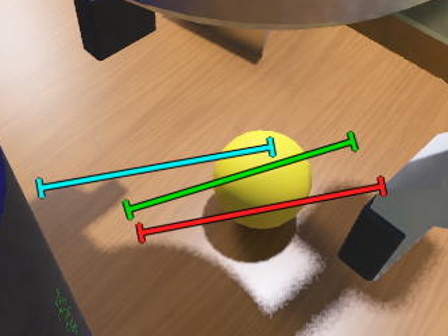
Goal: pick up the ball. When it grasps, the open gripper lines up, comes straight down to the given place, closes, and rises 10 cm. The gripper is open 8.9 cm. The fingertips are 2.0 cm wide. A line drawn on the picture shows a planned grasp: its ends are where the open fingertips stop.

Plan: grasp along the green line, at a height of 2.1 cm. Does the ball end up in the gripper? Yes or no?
Yes
